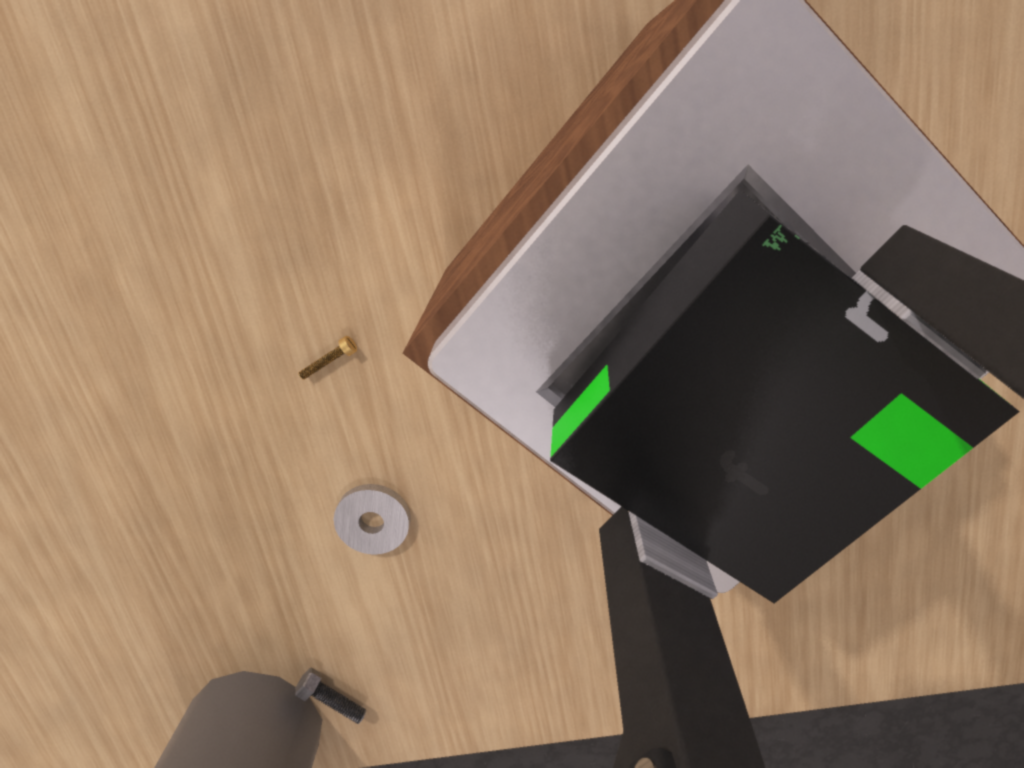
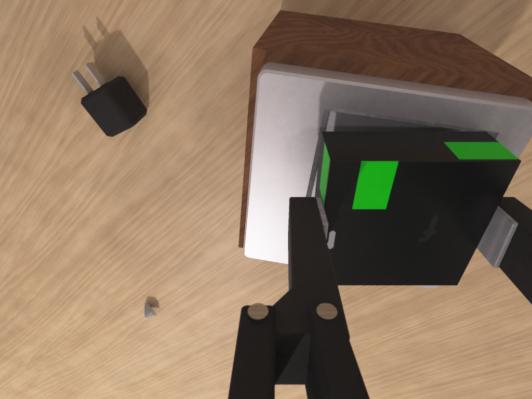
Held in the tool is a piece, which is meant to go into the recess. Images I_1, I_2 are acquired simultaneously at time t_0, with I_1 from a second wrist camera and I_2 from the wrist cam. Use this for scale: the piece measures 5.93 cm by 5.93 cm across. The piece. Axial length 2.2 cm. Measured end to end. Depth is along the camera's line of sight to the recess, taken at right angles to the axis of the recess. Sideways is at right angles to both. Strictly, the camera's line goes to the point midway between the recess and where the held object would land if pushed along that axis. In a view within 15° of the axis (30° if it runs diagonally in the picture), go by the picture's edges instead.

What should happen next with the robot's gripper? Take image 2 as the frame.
Swing the piece's back end 7 degrees left and 4 degrees towards the camera, pivoting on its leading end. Turn it 6 degrees clockwise, as seen from its back end. Then guide it straight in.
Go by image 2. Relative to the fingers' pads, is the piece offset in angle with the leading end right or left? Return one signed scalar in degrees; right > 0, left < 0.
0
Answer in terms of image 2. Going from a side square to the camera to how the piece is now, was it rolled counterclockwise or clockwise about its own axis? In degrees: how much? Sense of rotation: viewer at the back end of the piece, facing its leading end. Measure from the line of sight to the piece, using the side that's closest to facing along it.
clockwise, 31 degrees
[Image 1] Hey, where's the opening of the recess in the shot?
(738, 377)
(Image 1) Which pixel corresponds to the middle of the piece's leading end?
(746, 386)
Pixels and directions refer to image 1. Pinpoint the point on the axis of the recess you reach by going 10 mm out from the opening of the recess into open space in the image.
(753, 393)
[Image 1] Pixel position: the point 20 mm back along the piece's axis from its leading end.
(770, 434)
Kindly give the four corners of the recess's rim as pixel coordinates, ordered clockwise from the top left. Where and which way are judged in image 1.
(747, 178), (931, 363), (730, 538), (548, 390)
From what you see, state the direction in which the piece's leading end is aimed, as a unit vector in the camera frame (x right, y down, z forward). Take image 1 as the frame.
[0.09, -0.45, 0.89]
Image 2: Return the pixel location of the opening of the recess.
(384, 190)
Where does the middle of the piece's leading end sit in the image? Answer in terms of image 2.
(386, 197)
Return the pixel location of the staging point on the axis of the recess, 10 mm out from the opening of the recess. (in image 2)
(388, 203)
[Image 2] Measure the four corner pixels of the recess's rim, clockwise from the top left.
(328, 112), (491, 136), (428, 251), (302, 230)
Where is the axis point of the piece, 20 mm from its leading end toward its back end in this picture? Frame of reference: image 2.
(401, 229)
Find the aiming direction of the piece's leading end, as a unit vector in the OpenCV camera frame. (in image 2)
[0.00, -0.60, 0.80]
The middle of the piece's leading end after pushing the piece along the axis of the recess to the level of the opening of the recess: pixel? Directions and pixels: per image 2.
(384, 190)
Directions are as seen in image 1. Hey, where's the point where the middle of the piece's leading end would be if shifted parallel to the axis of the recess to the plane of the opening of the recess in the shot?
(738, 377)
